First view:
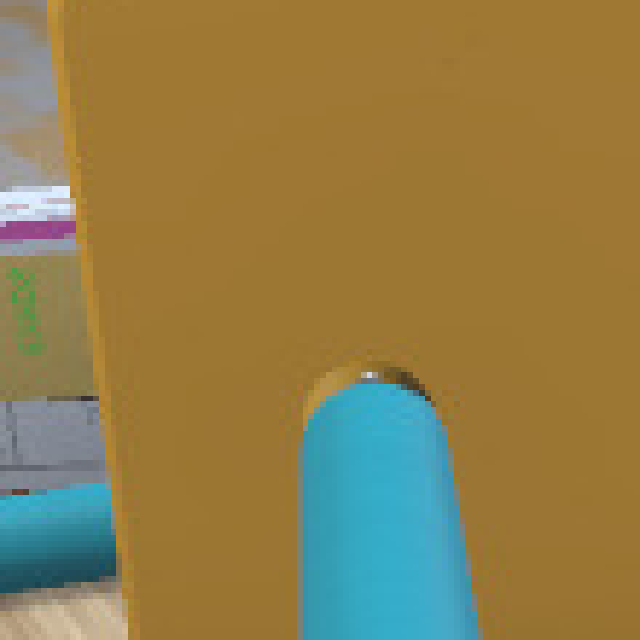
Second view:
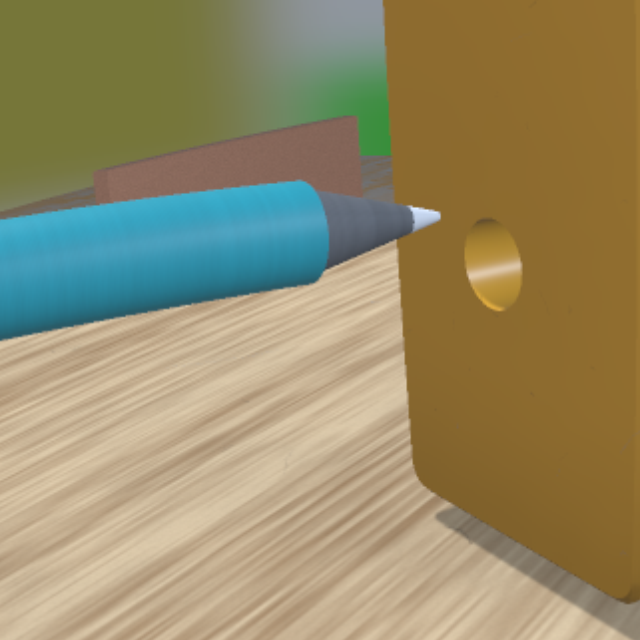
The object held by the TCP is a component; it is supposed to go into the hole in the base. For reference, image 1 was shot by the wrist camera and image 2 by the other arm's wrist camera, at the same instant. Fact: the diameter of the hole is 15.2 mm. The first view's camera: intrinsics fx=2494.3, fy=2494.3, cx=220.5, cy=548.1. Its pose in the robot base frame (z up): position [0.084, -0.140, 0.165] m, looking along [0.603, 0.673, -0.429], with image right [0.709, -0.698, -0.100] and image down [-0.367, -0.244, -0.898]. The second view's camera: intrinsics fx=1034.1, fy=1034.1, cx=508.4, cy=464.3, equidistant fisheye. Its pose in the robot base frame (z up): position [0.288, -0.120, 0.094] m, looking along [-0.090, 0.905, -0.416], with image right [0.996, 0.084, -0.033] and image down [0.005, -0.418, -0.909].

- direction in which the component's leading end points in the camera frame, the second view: [0.77, -0.23, 0.59]
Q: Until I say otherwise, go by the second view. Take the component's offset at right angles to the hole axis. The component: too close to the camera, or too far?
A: Too close
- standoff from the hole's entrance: 10.5 mm
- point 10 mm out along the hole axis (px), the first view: x=369, y=459
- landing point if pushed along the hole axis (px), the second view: x=492, y=206
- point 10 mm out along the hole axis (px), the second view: x=440, y=275
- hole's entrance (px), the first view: x=368, y=424
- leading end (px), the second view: x=437, y=216
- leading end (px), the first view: x=368, y=380
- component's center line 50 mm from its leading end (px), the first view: x=382, y=556
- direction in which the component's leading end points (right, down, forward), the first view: [0.03, -0.38, 0.93]
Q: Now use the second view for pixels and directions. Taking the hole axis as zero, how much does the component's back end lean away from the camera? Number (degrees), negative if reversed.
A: -2
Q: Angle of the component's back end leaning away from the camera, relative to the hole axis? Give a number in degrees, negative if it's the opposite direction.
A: -2
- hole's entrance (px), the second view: x=492, y=264
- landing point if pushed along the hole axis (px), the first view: x=368, y=344
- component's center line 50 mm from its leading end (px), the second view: x=120, y=259
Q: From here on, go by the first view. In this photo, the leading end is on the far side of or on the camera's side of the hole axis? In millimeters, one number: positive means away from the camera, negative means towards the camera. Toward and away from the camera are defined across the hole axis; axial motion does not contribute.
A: -9.6
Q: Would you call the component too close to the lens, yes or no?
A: Yes
